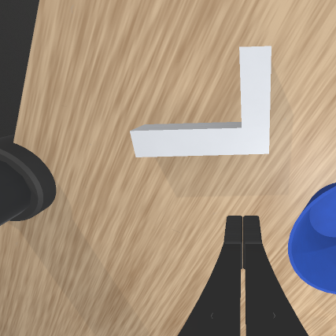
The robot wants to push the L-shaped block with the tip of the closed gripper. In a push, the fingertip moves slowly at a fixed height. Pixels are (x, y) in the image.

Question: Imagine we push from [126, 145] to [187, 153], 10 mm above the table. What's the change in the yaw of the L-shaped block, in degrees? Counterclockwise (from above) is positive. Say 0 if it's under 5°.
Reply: 13
